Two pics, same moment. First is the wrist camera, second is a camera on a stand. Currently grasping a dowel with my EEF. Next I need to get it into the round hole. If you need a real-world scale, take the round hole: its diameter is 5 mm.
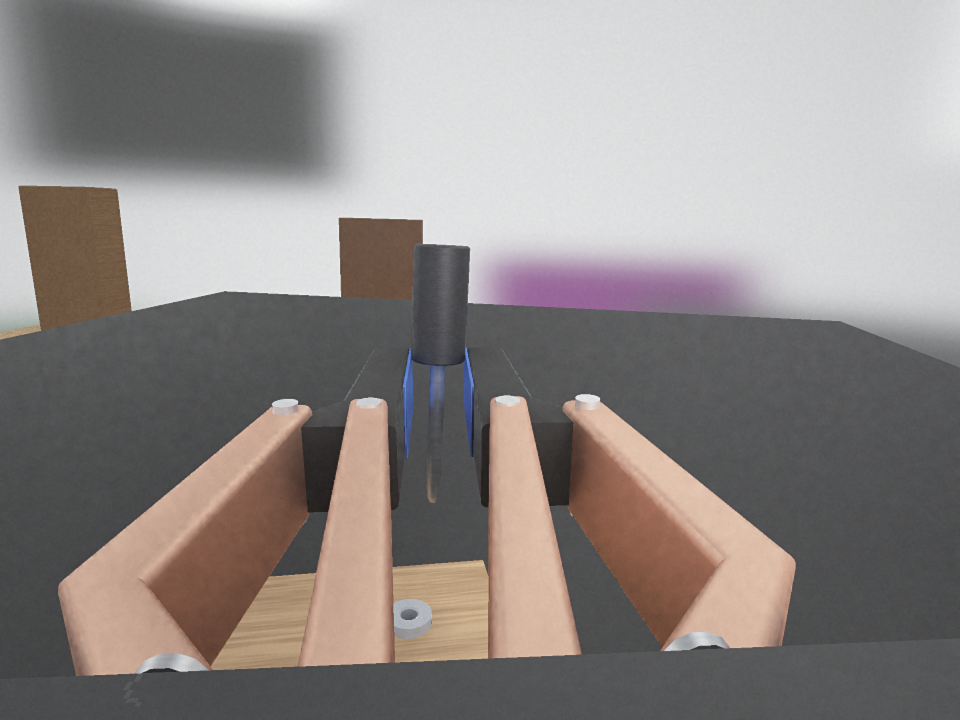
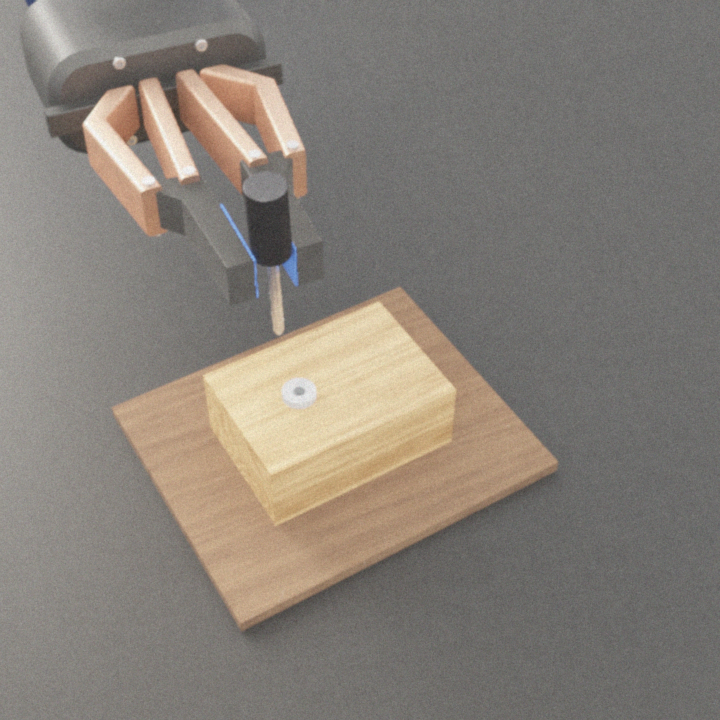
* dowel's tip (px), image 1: [432, 501]
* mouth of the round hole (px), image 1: [409, 613]
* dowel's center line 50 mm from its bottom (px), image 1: [439, 324]
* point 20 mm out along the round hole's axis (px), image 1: [408, 552]
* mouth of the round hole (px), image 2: [298, 390]
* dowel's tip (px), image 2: [279, 332]
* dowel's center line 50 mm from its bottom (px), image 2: [269, 232]
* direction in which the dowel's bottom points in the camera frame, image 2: [0.01, 0.65, 0.76]
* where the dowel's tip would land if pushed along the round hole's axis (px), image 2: [283, 397]
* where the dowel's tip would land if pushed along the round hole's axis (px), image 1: [431, 611]

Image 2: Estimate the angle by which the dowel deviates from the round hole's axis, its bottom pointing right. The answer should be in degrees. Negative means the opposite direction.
0.8

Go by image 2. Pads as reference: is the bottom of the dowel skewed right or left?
right

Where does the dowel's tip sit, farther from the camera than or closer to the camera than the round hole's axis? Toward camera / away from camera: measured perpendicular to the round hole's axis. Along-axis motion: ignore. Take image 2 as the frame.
closer

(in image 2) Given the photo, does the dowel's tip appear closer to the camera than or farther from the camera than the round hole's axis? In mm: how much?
closer, 2.8 mm

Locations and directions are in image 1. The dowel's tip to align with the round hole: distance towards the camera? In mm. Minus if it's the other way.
0.5
